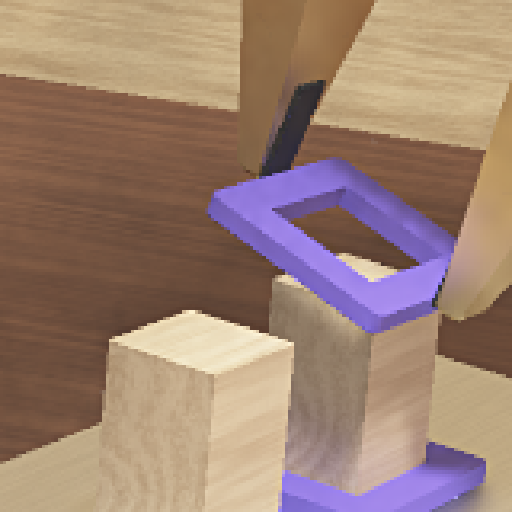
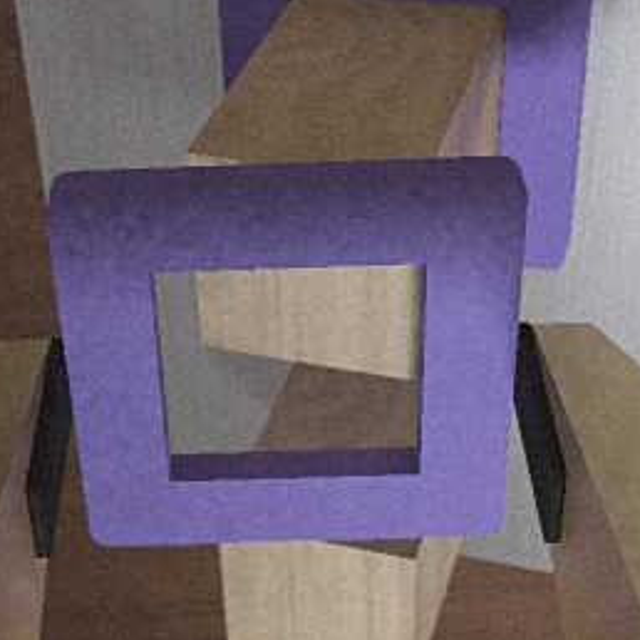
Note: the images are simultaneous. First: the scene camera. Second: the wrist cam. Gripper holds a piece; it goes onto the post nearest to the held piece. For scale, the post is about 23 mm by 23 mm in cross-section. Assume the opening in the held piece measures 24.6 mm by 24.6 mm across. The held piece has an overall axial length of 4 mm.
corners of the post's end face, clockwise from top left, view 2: [184, 152], [423, 182], [419, 381], [201, 345]
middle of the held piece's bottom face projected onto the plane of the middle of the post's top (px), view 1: [346, 287]
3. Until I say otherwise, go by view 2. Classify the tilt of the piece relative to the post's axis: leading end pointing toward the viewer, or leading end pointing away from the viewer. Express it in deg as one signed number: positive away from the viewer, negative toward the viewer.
9
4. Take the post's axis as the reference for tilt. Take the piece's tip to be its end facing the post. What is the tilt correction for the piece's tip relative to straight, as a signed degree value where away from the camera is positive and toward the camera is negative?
-9°
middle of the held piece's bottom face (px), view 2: [290, 351]
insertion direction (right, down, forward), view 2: [0.32, -0.59, 0.74]
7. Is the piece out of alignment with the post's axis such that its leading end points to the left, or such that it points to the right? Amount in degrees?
16 degrees left
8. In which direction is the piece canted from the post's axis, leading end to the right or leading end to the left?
left
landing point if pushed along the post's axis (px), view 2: [311, 309]
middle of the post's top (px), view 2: [304, 269]
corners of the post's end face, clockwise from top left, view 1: [273, 279], [343, 253], [443, 283], [375, 311]
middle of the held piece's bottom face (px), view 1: [350, 251]
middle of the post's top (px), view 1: [358, 281]
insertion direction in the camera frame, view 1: [-0.10, 0.98, 0.20]
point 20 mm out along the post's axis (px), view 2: [238, 396]
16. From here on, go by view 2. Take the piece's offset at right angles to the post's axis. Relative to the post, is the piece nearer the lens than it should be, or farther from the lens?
Farther
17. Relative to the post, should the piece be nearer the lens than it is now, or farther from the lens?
Nearer
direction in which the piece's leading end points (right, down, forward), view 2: [0.01, -0.59, 0.80]
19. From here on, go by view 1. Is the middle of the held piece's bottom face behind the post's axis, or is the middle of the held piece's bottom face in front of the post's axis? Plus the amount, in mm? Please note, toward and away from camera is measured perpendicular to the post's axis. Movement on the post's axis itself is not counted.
4.3 mm in front
